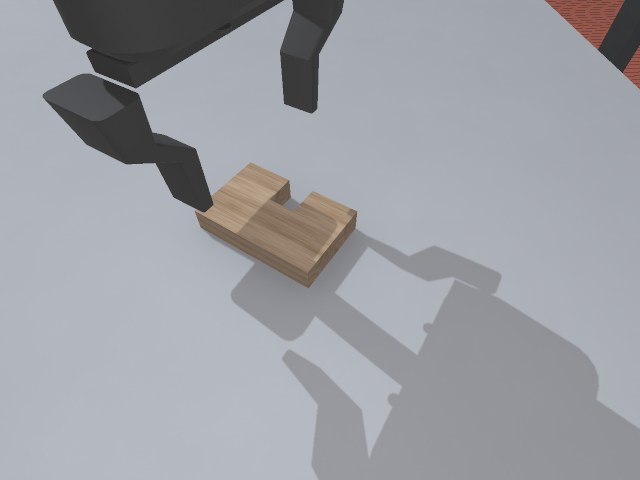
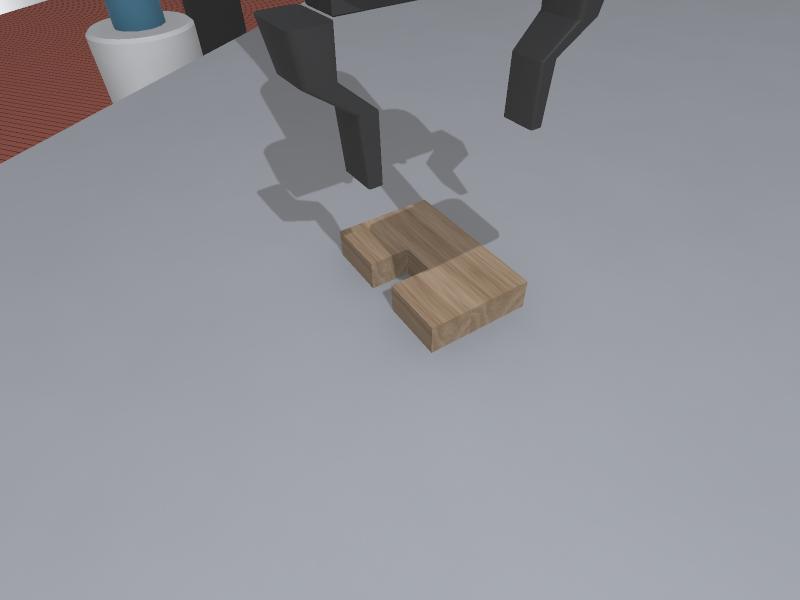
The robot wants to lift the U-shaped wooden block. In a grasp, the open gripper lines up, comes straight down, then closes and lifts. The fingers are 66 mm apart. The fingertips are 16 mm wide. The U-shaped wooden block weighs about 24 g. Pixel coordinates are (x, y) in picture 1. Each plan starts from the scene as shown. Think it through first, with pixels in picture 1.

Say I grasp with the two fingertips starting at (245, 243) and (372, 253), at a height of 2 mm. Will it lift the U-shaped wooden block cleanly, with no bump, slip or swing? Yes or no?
Way in: a finger hits the U-shaped wooden block at (244, 218).
Answer: No

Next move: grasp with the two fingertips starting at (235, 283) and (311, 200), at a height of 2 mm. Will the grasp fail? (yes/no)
Way in: clear.
The fingers overlap it by 11 mm from their tips.
Width at the pads: 45 mm
Once gripped, the pads press on it head-on.
Weight: about 24 g
Center of mass: (275, 221), 7 mm horizontally from the middle of where it's gripped
The pads can hold that.
Answer: no

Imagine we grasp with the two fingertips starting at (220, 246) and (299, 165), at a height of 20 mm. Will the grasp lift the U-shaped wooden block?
Way in: clear.
Between the pads: nothing. They close 7 mm short of it.
Answer: No

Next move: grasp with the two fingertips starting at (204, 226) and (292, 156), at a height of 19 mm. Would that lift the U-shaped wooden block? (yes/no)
Way in: clear.
Between the pads: nothing. They close 6 mm short of it.
Answer: no

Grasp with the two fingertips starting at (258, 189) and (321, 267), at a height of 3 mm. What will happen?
Way in: a finger hits the U-shaped wooden block at (307, 263).
Answer: A finger hits the U-shaped wooden block on the way in.
